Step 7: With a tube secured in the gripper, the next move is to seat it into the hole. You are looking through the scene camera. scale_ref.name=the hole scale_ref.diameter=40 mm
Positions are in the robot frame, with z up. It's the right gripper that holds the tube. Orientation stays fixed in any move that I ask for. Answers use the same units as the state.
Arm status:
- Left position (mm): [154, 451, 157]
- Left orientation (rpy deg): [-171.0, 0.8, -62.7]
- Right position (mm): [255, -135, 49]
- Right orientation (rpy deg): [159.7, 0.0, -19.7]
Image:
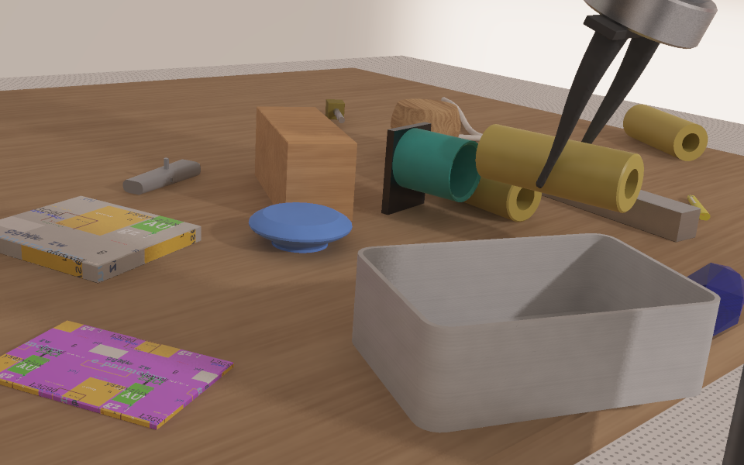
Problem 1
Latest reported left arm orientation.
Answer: [-171.0, 0.8, -62.7]
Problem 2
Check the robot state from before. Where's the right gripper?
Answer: [255, -135, 49]
